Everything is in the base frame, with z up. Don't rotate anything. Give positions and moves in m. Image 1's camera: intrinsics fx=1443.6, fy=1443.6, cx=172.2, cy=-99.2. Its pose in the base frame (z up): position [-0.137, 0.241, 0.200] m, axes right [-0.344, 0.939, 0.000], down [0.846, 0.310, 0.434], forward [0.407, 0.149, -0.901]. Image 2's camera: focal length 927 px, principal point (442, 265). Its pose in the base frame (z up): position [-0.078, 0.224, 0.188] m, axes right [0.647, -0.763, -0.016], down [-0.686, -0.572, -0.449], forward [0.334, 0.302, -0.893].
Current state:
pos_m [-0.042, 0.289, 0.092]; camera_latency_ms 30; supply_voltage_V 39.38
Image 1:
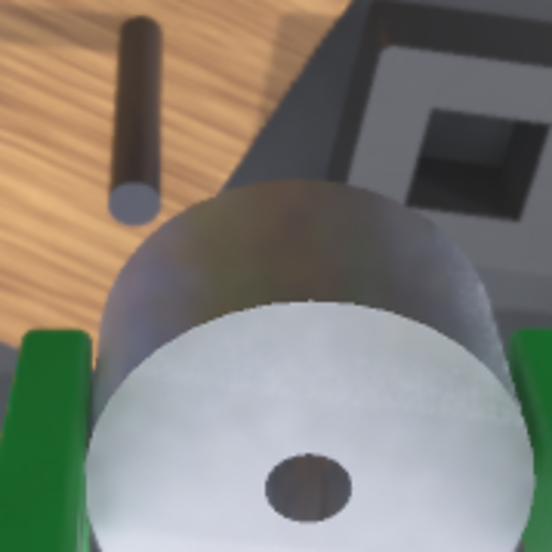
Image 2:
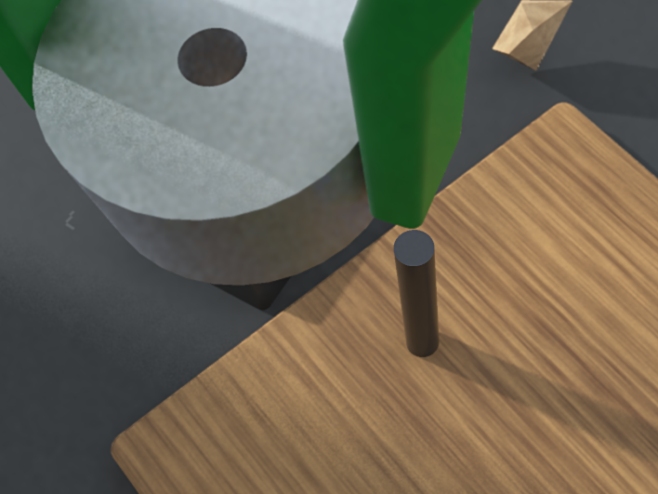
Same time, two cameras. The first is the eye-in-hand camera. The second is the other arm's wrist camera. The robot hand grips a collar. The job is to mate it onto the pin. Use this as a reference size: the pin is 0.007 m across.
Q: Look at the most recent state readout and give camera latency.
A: 30 ms

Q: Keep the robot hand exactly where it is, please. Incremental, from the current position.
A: [0.000, 0.000, 0.000]

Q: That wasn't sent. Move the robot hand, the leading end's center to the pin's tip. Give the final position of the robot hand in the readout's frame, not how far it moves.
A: [-0.026, 0.276, 0.055]
